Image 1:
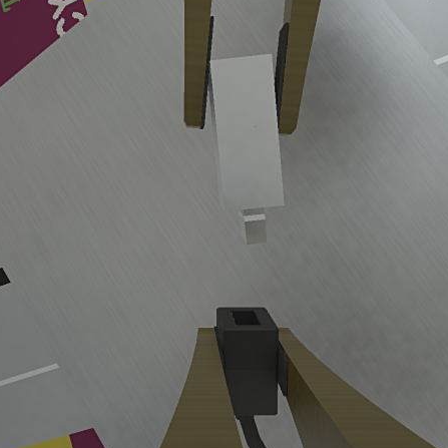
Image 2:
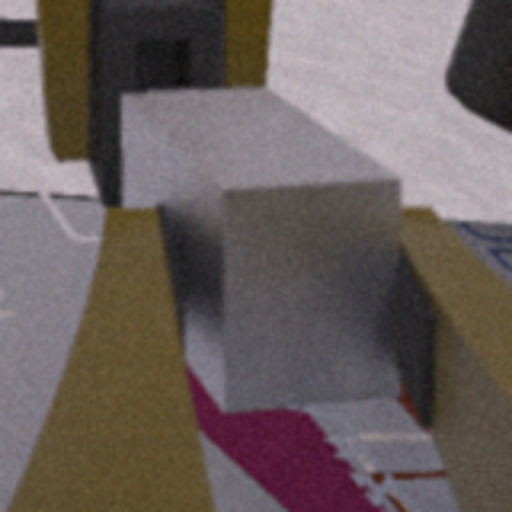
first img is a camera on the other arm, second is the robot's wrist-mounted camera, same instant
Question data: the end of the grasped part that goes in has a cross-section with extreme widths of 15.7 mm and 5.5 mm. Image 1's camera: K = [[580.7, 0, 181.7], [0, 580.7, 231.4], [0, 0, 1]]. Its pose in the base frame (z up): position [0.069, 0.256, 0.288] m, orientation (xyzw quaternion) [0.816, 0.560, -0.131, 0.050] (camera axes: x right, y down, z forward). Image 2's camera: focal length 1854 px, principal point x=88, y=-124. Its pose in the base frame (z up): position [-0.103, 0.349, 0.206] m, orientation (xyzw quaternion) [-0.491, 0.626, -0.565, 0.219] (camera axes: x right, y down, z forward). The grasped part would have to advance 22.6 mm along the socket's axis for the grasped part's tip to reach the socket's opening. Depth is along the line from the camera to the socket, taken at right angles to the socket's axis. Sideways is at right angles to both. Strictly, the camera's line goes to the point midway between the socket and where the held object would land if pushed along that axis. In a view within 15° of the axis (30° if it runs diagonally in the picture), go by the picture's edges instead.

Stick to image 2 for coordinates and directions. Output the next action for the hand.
Swing the grasped part's tail end 7° to the left, pivoting on its tip. Move the grasped part 0.002 m to the right and 0.001 m away from the viewer. Then push it straight in.
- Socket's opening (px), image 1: x=245, y=317
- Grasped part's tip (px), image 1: x=253, y=239
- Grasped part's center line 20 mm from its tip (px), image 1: x=246, y=168
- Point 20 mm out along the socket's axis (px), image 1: x=246, y=248
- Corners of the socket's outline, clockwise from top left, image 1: x=231, y=310, x=253, y=310, x=261, y=324, x=236, y=324
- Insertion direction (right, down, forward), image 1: [0.00, 0.99, 0.10]
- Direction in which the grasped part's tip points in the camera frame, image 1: [0.11, 0.98, 0.15]
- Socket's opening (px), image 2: x=162, y=108
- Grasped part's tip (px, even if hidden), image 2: x=172, y=158
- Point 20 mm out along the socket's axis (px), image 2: x=186, y=155
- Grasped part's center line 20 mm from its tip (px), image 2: x=221, y=206
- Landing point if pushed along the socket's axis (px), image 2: x=147, y=105
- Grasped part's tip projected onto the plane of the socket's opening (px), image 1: x=252, y=317
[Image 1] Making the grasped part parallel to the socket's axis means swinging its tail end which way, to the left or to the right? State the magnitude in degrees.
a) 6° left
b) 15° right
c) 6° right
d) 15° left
c
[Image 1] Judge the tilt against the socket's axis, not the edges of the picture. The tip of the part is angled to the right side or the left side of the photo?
It is angled to the right side.
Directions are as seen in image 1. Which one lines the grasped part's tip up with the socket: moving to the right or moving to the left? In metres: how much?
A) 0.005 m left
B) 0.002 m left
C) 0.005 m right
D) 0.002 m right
B
